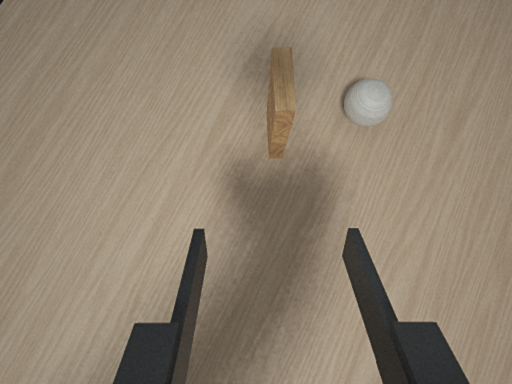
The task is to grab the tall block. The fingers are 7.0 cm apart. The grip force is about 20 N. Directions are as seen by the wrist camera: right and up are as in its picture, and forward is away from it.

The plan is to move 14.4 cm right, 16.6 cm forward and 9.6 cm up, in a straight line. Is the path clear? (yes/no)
yes

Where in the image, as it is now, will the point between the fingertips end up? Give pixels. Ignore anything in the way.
(401, 125)

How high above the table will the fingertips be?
4.2 cm
